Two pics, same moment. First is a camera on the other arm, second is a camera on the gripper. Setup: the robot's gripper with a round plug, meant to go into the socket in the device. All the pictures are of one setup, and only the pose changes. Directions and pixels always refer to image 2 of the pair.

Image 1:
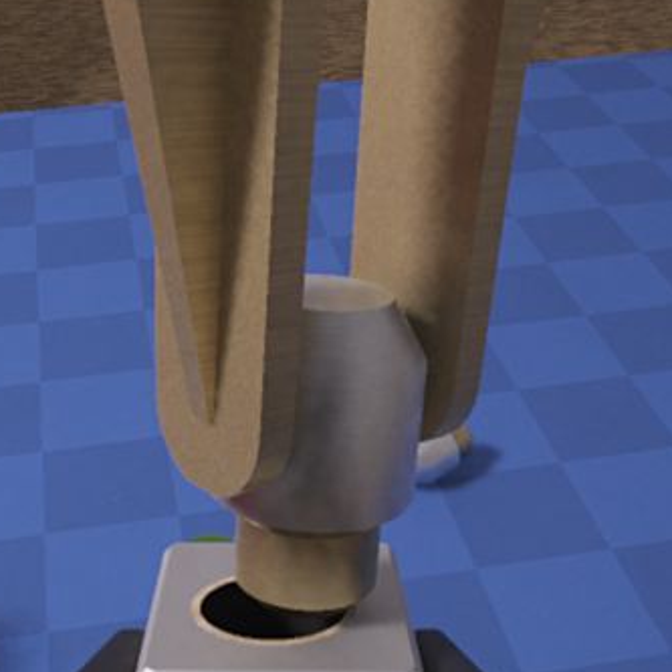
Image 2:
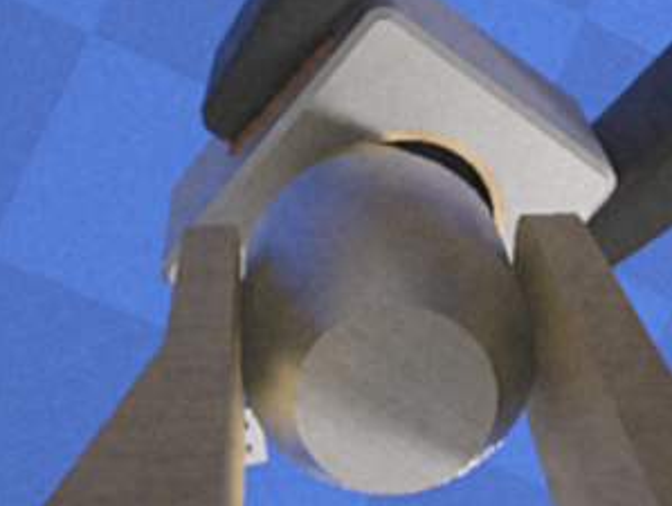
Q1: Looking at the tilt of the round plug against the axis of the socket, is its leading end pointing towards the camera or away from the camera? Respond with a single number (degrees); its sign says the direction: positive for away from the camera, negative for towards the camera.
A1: 5.0

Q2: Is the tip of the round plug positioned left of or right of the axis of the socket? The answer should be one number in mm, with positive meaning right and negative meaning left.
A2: -3.9
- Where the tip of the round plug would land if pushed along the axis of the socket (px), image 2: (365, 214)
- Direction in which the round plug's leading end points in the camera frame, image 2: [-0.02, -0.20, 0.98]

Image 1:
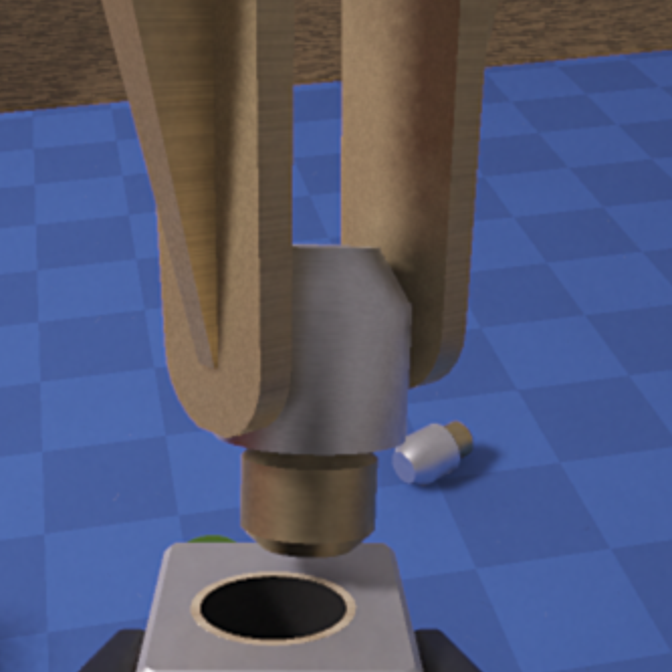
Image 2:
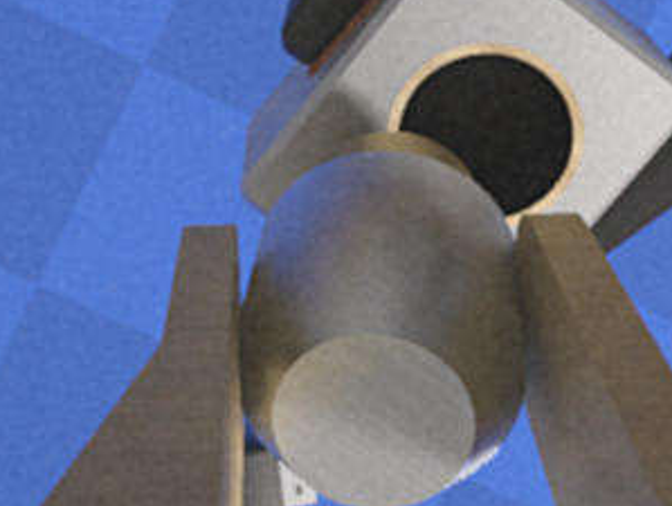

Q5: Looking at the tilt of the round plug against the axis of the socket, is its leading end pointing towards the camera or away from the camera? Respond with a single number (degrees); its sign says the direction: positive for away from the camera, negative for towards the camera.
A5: -3.5

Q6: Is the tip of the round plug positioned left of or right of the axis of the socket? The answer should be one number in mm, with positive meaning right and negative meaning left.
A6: -10.3
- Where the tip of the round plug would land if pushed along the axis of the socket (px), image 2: (391, 186)
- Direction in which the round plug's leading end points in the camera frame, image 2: [0.10, -0.30, 0.95]

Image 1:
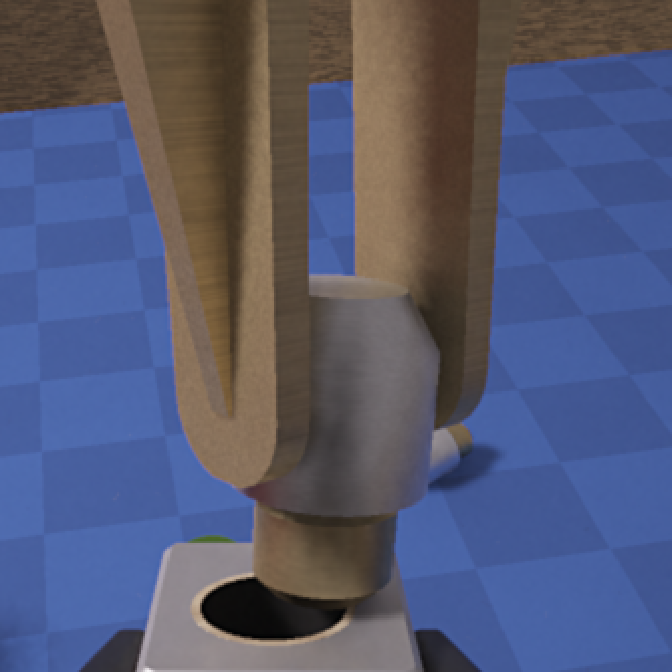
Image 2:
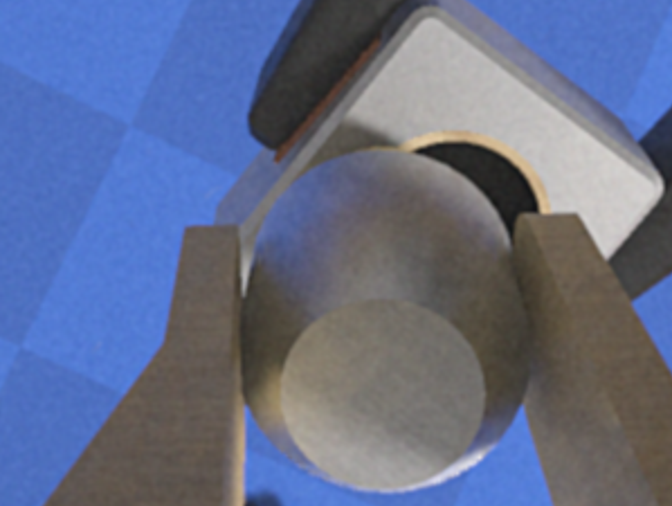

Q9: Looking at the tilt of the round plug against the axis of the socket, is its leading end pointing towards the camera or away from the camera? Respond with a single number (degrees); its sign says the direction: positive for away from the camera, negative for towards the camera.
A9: 1.5

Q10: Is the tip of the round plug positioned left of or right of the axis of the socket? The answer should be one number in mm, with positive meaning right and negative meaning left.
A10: -6.7
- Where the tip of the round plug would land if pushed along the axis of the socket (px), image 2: (382, 220)
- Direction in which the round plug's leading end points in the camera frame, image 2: [0.05, -0.18, 0.98]

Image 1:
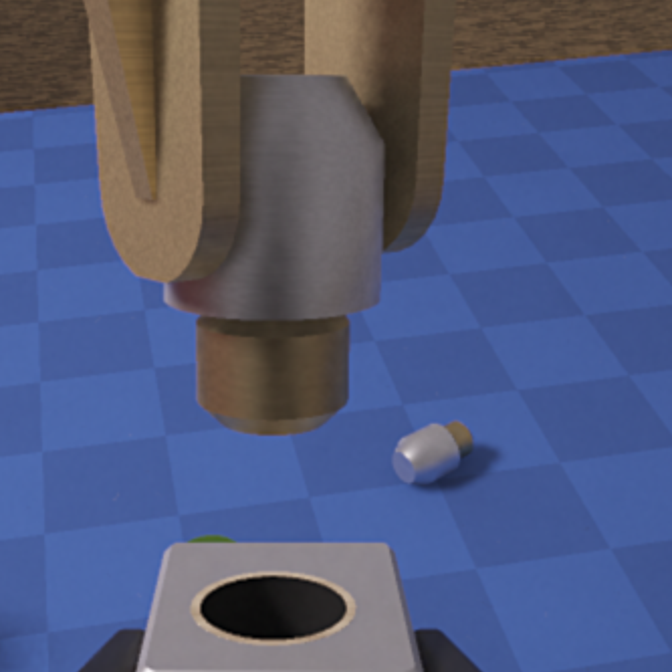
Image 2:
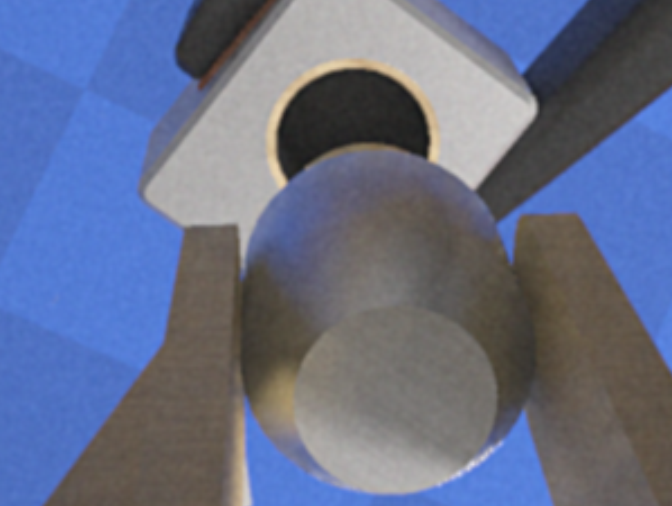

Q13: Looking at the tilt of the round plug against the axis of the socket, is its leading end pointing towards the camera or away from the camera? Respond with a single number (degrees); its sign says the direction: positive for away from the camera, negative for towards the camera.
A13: 0.0

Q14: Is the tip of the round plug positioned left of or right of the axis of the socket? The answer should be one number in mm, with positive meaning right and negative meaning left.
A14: 0.0
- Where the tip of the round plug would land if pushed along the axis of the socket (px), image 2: (353, 142)
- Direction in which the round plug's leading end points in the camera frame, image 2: [-0.02, -0.20, 0.98]

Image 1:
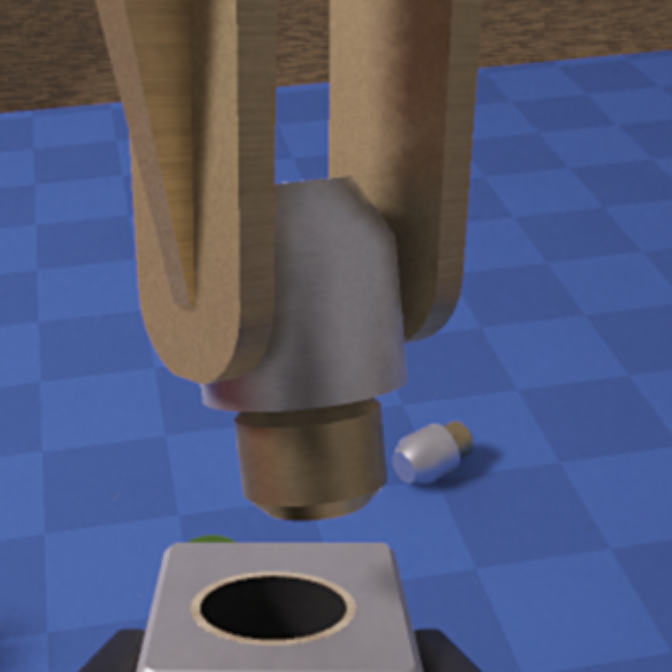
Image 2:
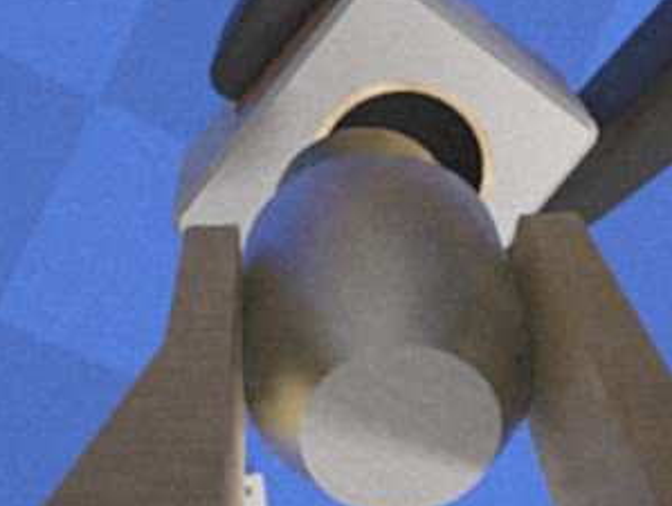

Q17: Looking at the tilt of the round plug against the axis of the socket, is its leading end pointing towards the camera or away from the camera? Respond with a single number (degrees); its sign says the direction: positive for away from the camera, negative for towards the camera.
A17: -8.2

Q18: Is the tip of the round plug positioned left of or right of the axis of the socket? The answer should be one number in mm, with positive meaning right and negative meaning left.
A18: -4.7
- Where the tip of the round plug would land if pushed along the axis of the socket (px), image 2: (352, 153)
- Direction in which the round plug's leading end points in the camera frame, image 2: [-0.05, -0.34, 0.94]
